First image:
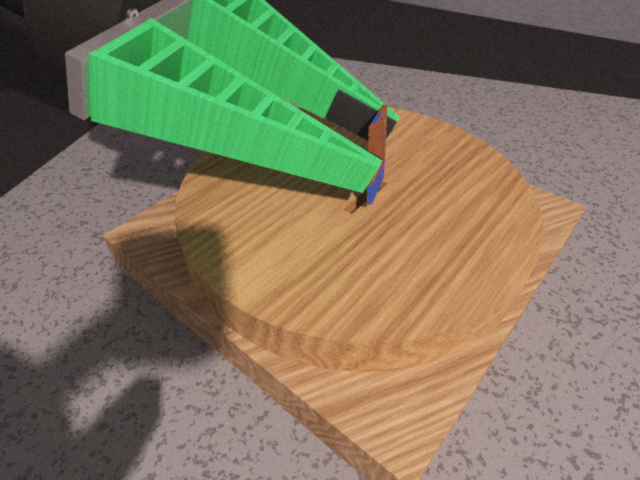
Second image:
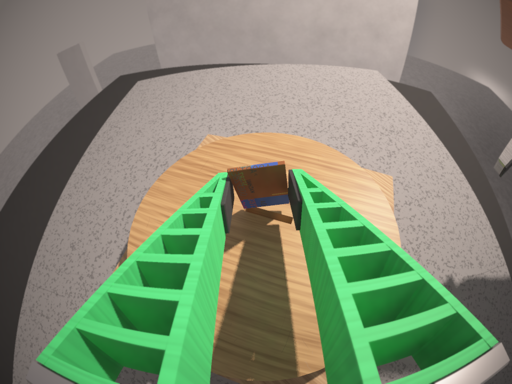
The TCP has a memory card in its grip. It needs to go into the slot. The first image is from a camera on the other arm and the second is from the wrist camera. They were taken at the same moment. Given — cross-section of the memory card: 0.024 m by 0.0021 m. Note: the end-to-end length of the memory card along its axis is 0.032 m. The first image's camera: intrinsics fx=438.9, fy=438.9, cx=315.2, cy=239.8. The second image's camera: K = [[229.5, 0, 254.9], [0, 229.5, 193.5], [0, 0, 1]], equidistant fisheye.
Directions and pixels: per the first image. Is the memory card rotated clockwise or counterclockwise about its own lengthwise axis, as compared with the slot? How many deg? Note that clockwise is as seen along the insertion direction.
Counterclockwise, 22 deg
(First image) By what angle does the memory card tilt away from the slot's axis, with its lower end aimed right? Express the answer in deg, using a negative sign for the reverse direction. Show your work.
Lower end at [375, 190]
30 mm back along its center line: [378, 120]
If it were straight, that would be at [383, 125]
The difference has a component of 5.6 px left
At about 2.71 px/mm, that's 5.6 / 2.71 = 2.1 mm
Its back end leans asin(2.1 / 30) = 4° that way, so its lower end points right
Final answer: 4
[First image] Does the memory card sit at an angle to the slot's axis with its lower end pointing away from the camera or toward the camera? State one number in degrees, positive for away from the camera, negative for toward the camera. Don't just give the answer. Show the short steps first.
Lower end at [375, 190]
30 mm back along its center line: [378, 120]
If it were straight, that would be at [383, 125]
The difference has a component of 6.0 px away from the camera
At about 1.37 px/mm, that's 6.0 / 1.37 = 4.4 mm
Its back end leans asin(4.4 / 30) = 8° that way, so its lower end points toward the camera
Final answer: -8
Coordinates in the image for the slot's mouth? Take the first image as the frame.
[366, 196]
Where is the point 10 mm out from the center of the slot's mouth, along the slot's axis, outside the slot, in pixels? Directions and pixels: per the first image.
[368, 176]
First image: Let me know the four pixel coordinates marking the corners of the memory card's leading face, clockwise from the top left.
[379, 176], [384, 177], [371, 205], [366, 204]
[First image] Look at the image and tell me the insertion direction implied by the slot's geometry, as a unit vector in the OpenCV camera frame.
[0.00, 0.71, 0.70]
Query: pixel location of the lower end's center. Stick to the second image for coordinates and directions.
[266, 204]
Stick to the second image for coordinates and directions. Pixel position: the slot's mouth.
[268, 214]
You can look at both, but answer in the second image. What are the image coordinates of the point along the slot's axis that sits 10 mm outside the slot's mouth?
[268, 203]
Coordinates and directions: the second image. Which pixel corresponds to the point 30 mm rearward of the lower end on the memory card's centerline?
[256, 169]
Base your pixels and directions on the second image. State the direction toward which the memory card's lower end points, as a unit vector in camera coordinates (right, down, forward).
[0.18, 0.53, 0.83]
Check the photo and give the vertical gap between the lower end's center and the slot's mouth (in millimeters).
3.6 mm
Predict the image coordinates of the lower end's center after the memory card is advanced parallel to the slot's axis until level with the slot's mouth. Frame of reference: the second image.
[266, 208]
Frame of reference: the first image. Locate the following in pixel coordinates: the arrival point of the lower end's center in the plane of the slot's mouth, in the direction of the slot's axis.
[375, 196]
